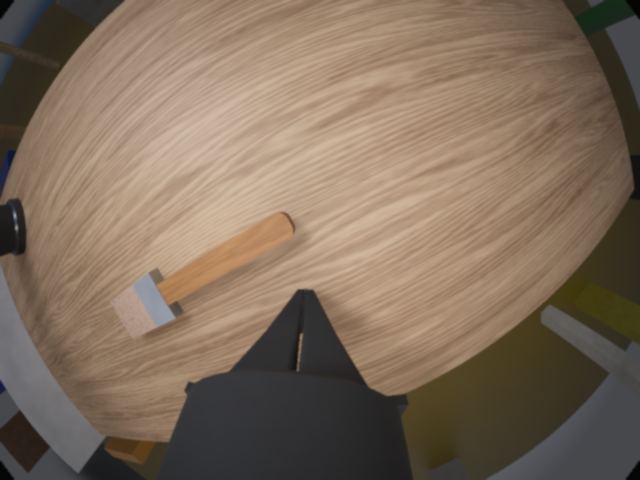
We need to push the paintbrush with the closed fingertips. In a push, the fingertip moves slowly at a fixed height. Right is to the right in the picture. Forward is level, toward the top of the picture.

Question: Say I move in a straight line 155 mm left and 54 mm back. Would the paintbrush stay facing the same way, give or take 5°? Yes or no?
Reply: Yes
